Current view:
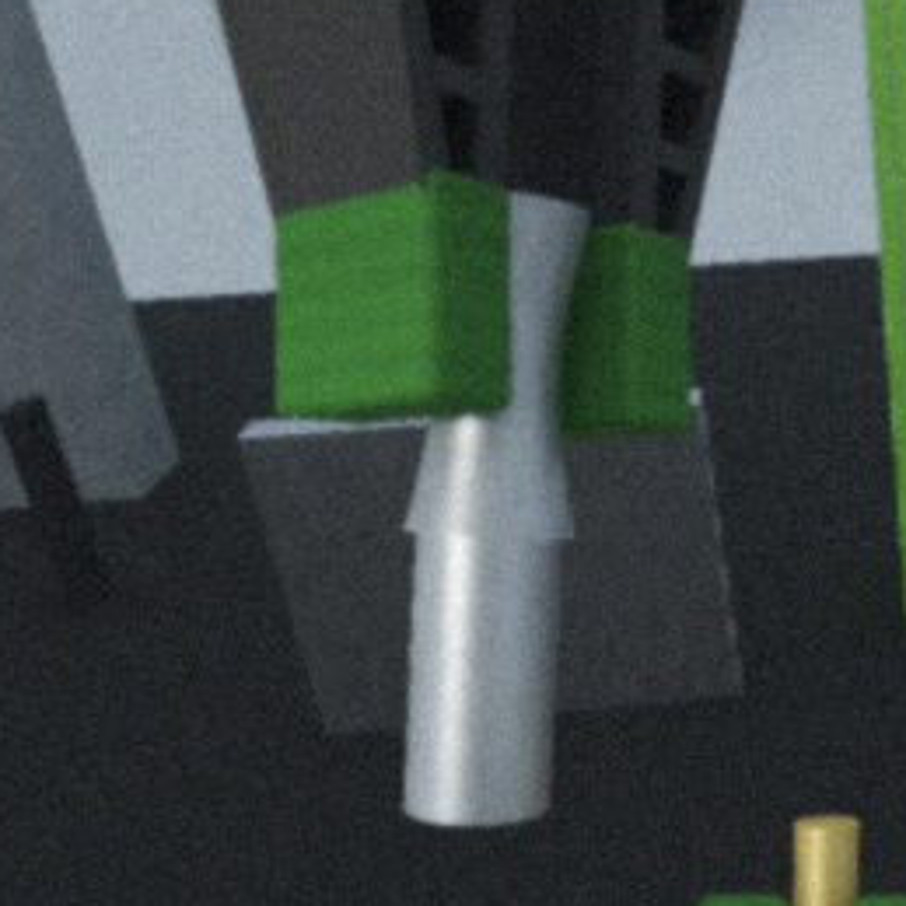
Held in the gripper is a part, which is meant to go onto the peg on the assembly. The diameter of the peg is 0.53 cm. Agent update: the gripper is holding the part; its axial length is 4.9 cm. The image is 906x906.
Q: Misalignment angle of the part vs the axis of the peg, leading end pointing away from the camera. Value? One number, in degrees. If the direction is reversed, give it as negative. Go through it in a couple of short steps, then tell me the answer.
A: If it were straight, the part would be seen about 80° from end-on
It's seen about 76° from end-on
Its rear end leans 80 - 76 = 4° nearer to the camera, so its leading end points further from the camera
So: 4
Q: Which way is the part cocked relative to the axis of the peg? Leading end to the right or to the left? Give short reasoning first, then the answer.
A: Leading end at (478, 809)
30 mm back along its center line: (495, 446)
If it were straight, that would be at (485, 446)
The difference has a component of 12.3 px to the right
At about 12.97 px/mm, that's 12.3 / 12.97 = 0.9 mm
Its rear end leans asin(0.9 / 30) = 2° that way, so its leading end points to the left
So: left
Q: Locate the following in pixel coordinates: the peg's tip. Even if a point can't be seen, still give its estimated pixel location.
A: (827, 822)
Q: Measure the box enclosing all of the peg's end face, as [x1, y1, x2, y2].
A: [796, 816, 858, 828]
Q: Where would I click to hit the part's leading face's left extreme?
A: (405, 808)
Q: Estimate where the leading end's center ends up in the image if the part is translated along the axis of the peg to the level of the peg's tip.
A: (477, 825)
